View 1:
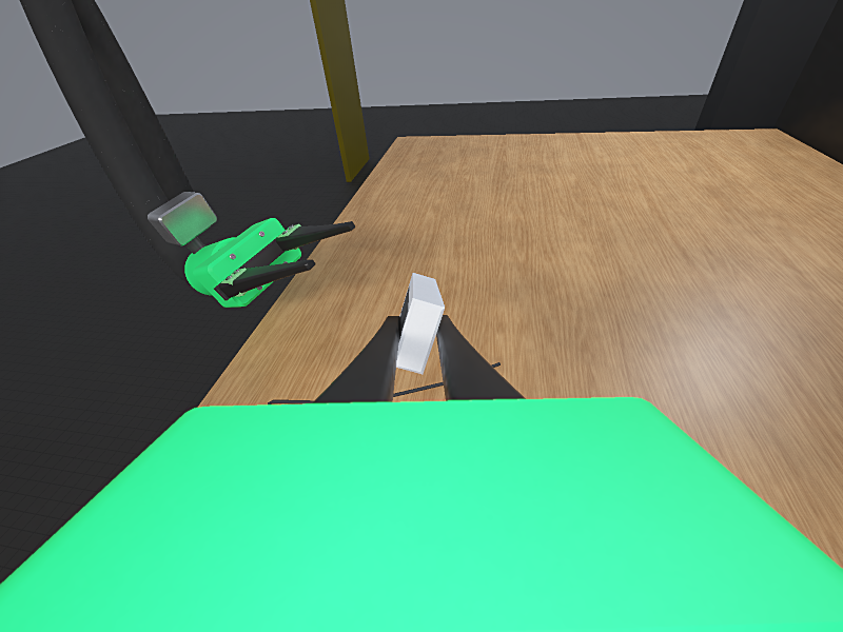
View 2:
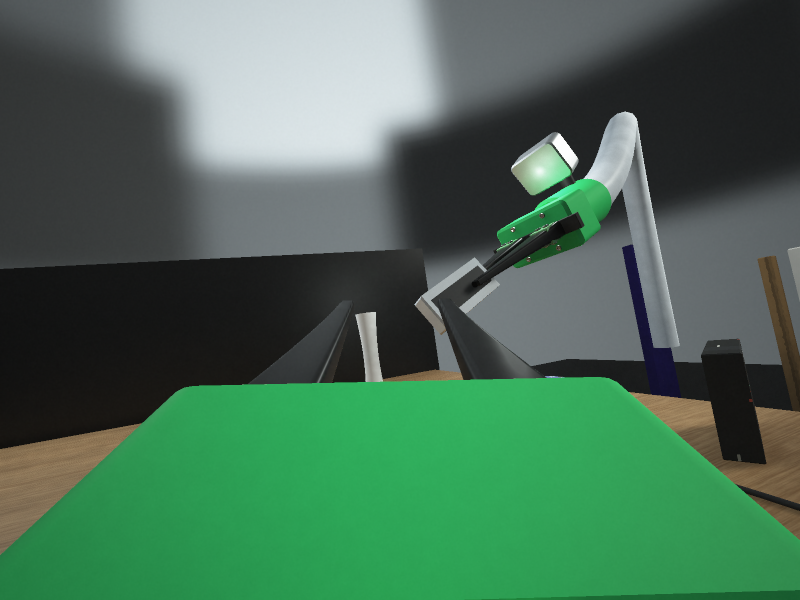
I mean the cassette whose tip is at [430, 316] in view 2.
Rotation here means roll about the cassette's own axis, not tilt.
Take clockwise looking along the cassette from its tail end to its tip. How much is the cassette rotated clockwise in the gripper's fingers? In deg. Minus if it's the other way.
18

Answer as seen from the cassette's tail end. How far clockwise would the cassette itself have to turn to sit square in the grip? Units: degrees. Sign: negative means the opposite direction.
-18

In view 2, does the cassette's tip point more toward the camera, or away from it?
toward

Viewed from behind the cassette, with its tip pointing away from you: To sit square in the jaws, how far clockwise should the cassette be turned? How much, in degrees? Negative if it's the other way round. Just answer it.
-18
